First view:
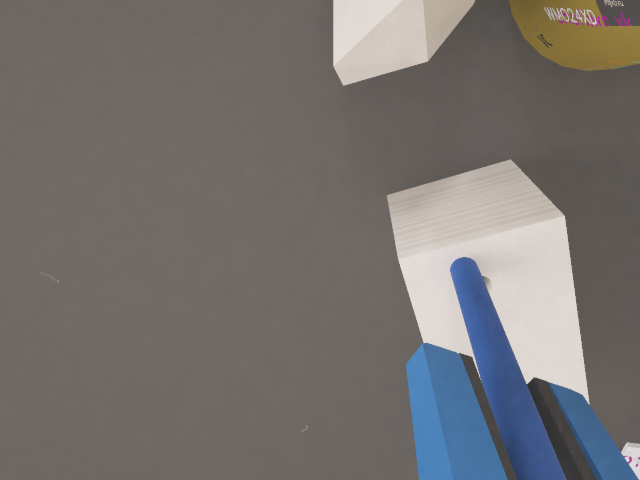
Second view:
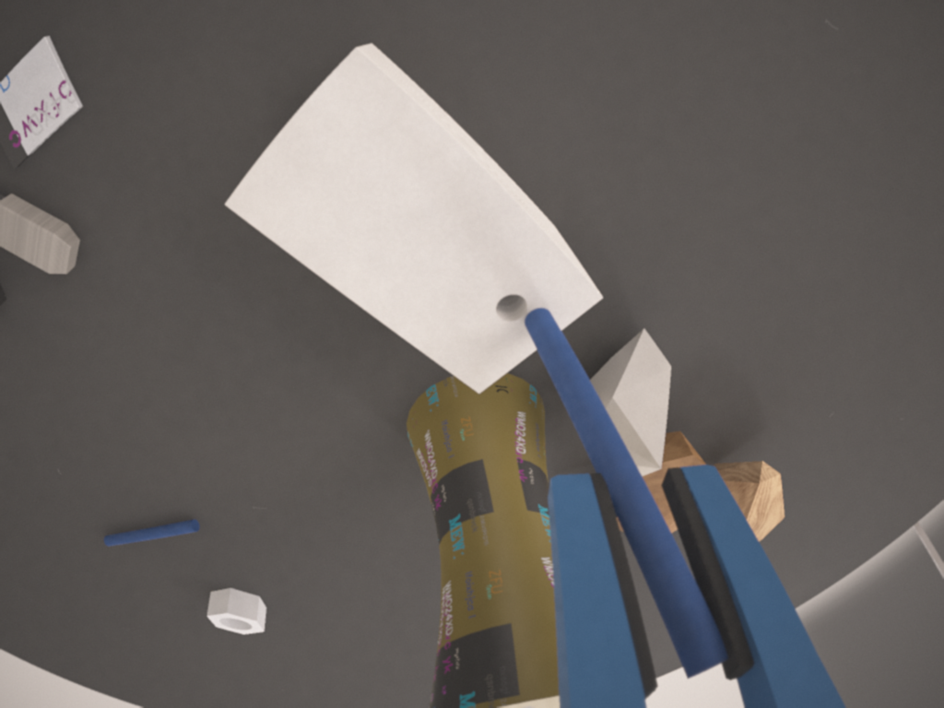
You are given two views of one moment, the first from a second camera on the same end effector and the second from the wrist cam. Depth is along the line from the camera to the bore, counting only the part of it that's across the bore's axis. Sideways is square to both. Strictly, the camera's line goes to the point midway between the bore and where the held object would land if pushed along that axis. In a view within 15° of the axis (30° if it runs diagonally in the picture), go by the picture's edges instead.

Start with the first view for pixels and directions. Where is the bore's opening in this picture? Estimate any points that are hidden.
(478, 288)

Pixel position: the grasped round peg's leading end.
(463, 269)

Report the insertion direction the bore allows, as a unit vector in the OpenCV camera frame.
[0.05, -0.45, 0.89]

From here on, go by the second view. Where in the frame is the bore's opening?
(511, 308)

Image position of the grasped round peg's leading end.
(538, 319)

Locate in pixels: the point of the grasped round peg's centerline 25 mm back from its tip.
(584, 406)

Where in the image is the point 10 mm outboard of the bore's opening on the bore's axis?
(522, 337)

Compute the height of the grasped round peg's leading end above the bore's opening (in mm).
0.4

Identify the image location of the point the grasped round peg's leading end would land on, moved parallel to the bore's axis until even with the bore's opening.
(537, 318)

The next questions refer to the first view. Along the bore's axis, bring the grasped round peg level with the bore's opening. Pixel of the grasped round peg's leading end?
(463, 268)

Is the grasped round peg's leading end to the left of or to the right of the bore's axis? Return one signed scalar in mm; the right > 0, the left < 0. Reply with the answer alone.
-1.3

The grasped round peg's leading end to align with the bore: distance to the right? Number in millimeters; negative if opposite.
1.3

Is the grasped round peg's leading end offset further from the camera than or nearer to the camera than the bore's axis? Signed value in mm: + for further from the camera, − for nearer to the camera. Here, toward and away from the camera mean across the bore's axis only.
-6.2

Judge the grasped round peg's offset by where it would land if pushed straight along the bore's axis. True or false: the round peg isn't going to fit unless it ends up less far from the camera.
False

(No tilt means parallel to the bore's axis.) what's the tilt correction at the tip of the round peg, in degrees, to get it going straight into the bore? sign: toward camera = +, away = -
+6°

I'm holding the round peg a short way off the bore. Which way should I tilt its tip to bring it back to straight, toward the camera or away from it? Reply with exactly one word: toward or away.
toward

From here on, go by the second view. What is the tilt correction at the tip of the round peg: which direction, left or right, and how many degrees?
Right, 4°

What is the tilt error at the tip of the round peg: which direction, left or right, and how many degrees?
Left, 4°
